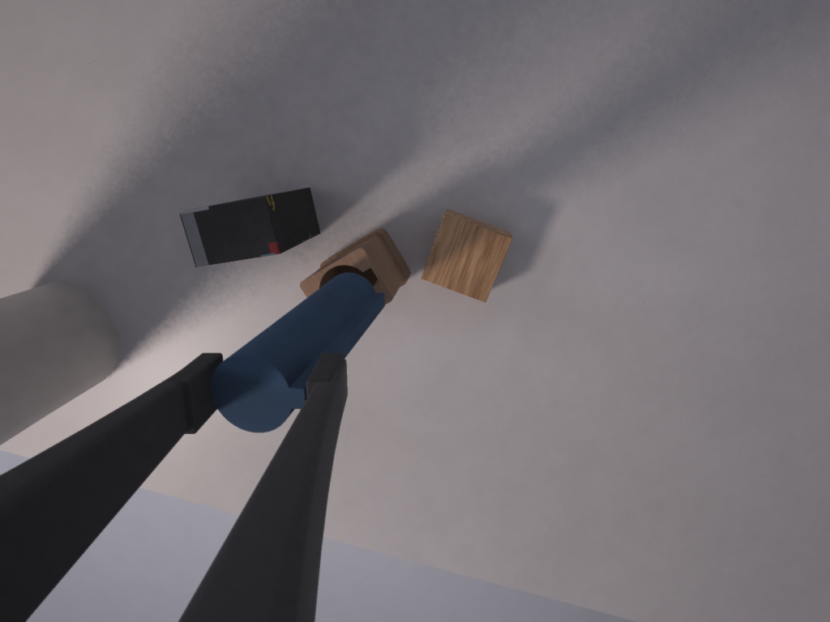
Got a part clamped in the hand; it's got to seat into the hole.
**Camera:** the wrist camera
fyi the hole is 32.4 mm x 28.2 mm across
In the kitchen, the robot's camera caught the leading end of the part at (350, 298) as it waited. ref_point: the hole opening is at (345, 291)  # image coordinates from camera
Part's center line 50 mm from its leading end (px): (314, 333)
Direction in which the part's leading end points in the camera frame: [0.17, -0.31, 0.94]
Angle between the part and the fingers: 11°
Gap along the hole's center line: 8.8 mm
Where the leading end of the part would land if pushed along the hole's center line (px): (355, 293)
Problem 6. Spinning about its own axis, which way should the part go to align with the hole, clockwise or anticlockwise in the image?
It should go anticlockwise.
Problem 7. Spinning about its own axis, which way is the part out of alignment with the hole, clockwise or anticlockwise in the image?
It's out clockwise.
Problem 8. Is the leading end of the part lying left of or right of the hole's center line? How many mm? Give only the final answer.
Right, 4.9 mm
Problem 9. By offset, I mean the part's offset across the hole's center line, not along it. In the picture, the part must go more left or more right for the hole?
More left
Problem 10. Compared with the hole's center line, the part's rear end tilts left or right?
Left
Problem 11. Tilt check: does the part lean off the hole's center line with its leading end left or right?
Right
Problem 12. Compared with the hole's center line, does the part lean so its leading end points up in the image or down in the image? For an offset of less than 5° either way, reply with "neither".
neither
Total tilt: 3°
